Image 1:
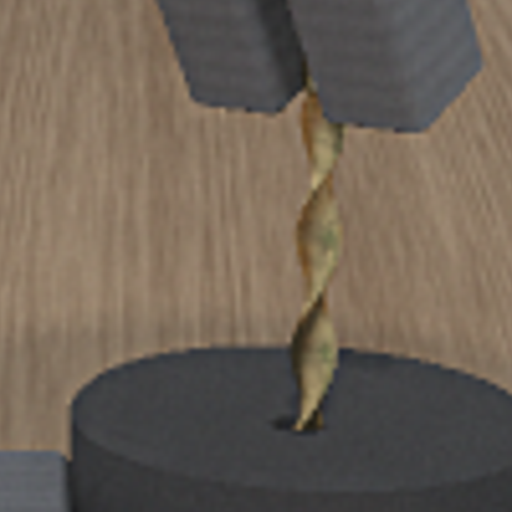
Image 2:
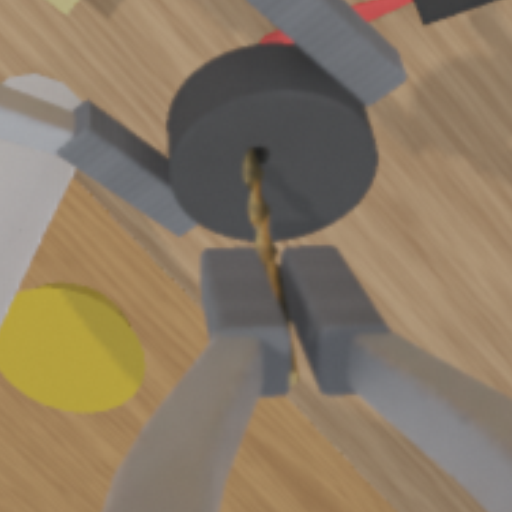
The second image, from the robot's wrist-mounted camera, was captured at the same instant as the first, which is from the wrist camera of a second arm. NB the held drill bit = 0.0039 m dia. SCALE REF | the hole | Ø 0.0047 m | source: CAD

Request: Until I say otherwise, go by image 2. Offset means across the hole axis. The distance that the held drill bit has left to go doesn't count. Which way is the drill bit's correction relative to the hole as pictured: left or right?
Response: Right

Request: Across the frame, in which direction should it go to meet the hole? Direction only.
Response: right
